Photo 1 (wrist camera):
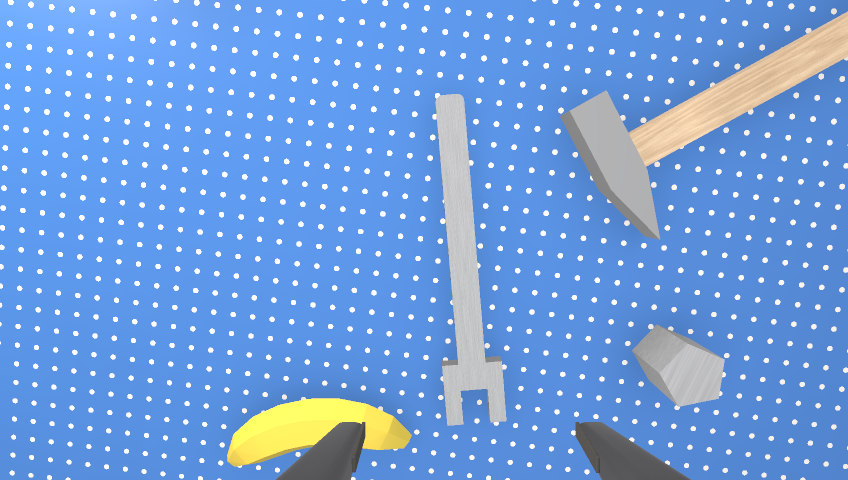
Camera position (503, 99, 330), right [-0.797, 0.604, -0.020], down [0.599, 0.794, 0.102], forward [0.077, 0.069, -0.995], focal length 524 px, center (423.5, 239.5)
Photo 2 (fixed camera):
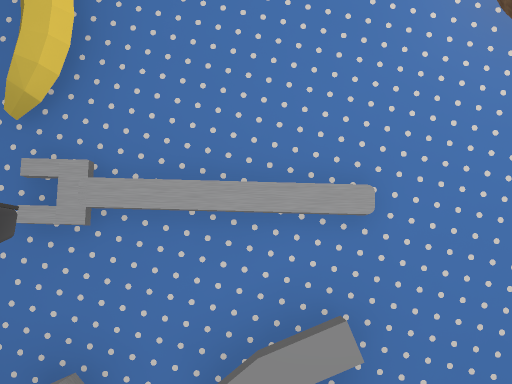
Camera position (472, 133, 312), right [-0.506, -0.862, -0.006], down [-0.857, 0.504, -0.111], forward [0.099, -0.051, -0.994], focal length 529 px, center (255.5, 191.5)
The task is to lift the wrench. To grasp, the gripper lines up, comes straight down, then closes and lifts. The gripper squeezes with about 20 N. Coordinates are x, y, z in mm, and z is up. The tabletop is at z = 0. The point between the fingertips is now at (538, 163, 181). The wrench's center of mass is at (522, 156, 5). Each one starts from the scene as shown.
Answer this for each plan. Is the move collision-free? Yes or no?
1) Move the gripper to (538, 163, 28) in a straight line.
Yes
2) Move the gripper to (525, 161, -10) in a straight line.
No
